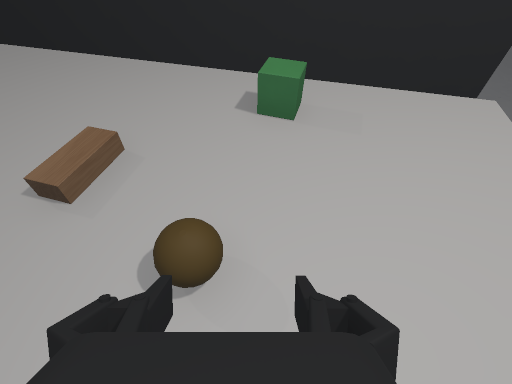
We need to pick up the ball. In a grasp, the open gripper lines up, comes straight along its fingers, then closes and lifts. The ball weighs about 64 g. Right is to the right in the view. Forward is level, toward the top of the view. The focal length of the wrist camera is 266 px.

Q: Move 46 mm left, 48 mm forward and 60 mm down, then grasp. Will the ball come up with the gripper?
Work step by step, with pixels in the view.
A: Open fingertips: [144, 265] and [225, 265]
Their height above the table: 31 mm
Way in: clear.
The fingers overlap it by 18 mm from their tips.
Width at the pads: 53 mm
Once gripped, the pads press on it about 25° from head-on.
Weight: about 64 g
Center of mass: [189, 252]
The pads can hold that.
Answer: Yes

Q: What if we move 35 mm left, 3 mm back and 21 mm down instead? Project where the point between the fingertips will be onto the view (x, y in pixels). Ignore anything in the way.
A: [176, 313]
